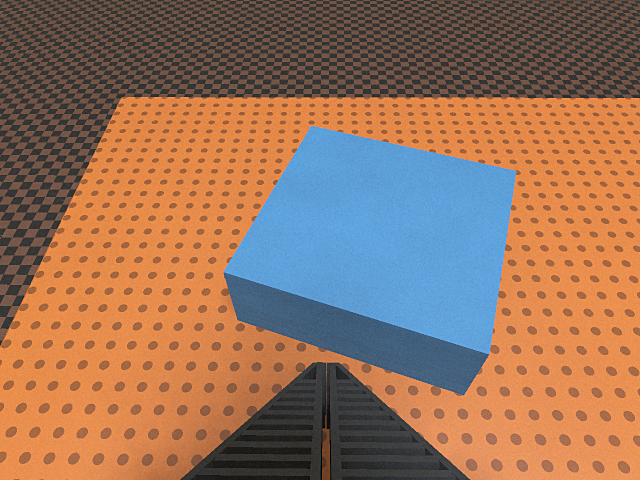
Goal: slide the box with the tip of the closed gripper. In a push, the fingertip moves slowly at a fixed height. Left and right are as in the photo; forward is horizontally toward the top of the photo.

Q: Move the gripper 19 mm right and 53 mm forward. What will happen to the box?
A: It slides along with almost no turn.

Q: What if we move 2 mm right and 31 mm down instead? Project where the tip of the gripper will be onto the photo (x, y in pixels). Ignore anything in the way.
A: (330, 403)

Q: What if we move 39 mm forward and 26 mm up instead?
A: (325, 240)

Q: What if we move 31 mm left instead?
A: (239, 373)

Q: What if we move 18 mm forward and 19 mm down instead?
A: (325, 349)

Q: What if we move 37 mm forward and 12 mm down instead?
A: (325, 300)

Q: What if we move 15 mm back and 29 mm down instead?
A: (326, 440)

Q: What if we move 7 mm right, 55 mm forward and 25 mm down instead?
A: (339, 282)

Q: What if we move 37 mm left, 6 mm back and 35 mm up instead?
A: (198, 342)
